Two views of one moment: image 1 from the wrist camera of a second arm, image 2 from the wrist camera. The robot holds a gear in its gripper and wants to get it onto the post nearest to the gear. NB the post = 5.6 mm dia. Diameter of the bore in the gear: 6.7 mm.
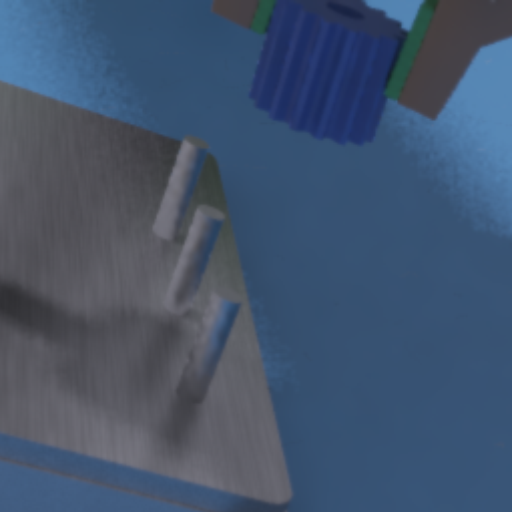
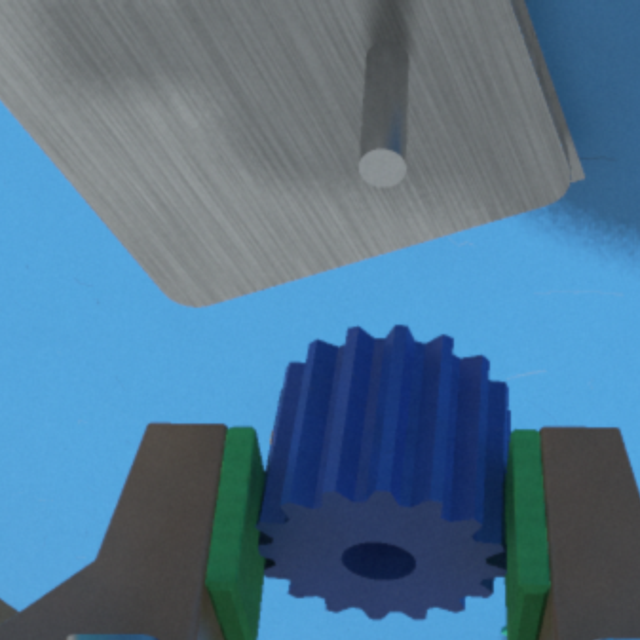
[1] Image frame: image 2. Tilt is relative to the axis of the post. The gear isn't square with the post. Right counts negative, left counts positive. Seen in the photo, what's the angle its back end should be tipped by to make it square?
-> -3.6°
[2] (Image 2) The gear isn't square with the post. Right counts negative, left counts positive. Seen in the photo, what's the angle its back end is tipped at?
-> 3.6°
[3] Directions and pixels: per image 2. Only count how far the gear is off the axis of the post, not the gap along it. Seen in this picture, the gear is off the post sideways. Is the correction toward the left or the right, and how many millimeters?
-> Toward the left, 2 mm
